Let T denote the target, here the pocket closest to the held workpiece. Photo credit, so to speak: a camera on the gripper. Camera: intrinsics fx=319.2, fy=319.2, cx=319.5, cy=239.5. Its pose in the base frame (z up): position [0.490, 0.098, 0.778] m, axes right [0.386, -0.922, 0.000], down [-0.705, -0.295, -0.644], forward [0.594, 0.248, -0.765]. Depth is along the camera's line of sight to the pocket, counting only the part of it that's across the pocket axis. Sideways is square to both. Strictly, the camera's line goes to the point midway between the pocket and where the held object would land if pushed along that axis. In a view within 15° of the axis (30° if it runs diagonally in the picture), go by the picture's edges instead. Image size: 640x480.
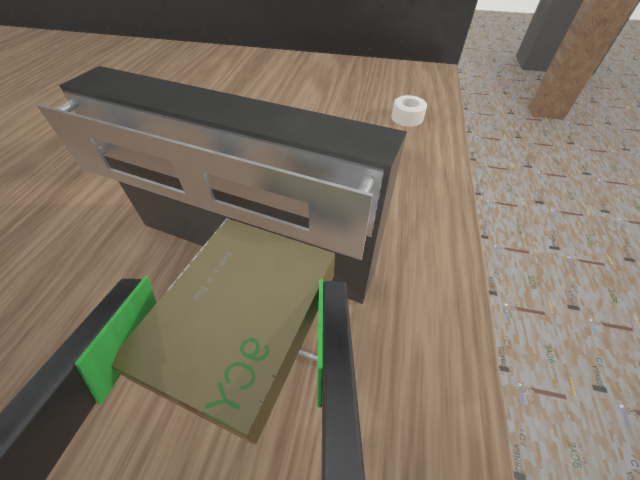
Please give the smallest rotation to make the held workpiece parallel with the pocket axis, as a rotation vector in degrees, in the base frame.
[0, 1, 0]
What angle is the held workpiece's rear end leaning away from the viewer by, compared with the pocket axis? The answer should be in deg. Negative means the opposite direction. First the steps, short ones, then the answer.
If it were straight, the held workpiece would be seen about 58° from end-on
It's seen about 59° from end-on
Its rear end leans 59 - 58 = 1° away from the viewer, so its leading end points toward the viewer
So: +1
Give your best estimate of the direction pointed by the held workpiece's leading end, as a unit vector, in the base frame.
[1.00, 0.00, 0.01]
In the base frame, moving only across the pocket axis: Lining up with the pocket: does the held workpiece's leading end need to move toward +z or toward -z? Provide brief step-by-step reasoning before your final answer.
Move to the right ≈ -22.2 mm, along [0.00, -0.87, -0.49]
Move away from the viewer ≈ 0.7 mm, along [0.00, 0.49, -0.87]
z: -22.2 × -0.49 + 0.7 × -0.87 = 10.3 mm
So: +z
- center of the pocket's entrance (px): (256, 202)
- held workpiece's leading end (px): (280, 246)
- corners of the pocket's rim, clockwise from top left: (203, 172), (308, 203), (309, 231), (213, 201)
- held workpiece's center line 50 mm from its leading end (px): (222, 338)
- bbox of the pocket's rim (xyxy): [203, 172, 309, 231]
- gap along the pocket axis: 13.7 mm
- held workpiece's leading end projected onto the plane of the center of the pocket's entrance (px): (292, 227)
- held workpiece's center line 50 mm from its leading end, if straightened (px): (222, 337)
